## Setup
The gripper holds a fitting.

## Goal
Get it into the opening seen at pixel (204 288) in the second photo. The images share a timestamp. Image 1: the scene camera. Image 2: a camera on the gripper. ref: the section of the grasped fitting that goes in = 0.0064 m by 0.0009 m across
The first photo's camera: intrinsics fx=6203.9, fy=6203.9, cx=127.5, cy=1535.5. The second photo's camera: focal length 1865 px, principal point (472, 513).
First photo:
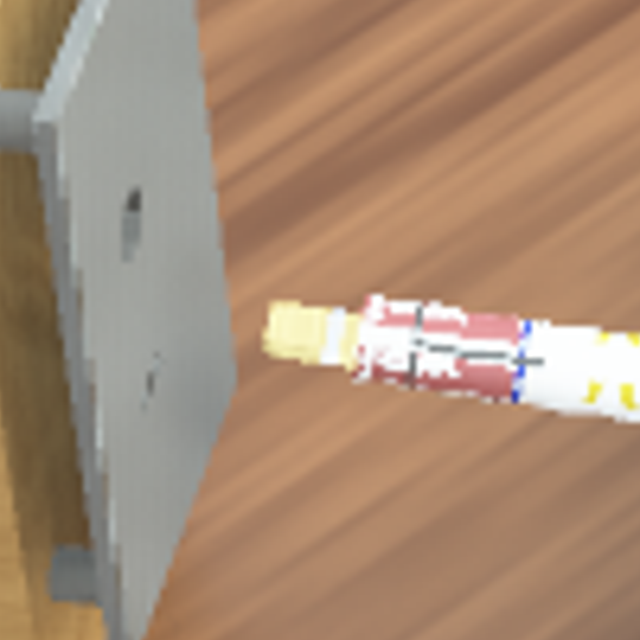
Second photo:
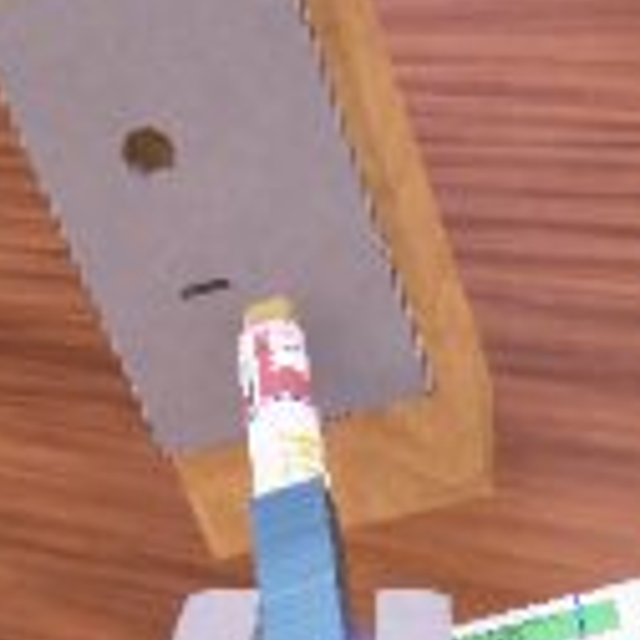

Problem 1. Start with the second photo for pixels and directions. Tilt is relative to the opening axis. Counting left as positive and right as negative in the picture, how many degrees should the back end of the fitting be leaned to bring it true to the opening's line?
10.5°
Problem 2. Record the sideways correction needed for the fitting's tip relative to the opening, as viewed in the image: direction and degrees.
Right, 10.5°
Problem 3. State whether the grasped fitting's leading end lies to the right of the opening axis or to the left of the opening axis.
right
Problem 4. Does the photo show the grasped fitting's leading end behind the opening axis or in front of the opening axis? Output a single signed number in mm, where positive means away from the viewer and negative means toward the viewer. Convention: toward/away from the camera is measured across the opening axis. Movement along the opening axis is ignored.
-4.4
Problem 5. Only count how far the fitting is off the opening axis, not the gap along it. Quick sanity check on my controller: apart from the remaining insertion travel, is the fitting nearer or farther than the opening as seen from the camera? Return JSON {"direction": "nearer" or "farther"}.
{"direction": "nearer"}
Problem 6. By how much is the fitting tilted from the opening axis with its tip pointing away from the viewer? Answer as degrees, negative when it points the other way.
-3.8
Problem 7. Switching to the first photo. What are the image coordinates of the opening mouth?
(151, 381)
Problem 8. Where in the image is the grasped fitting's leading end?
(268, 324)
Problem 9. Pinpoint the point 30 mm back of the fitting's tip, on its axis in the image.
(600, 373)
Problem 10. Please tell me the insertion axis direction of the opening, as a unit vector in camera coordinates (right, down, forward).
[-0.96, -0.17, 0.23]
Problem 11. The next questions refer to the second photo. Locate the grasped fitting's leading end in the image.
(266, 305)
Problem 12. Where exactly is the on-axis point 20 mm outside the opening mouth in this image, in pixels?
(183, 370)
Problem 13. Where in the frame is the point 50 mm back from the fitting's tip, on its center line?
(305, 590)
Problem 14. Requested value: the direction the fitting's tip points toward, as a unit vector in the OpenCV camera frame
[-0.16, -0.65, 0.74]
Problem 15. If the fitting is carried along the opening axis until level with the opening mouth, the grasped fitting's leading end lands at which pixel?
(272, 272)
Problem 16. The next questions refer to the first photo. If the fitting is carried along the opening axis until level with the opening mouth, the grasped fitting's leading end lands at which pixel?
(177, 313)
